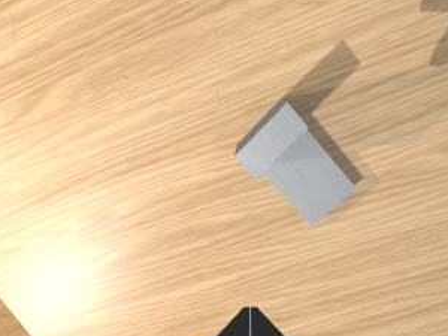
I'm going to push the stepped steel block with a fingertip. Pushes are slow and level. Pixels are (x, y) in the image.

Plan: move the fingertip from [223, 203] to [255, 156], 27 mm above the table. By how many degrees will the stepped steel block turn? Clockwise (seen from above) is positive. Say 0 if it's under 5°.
18
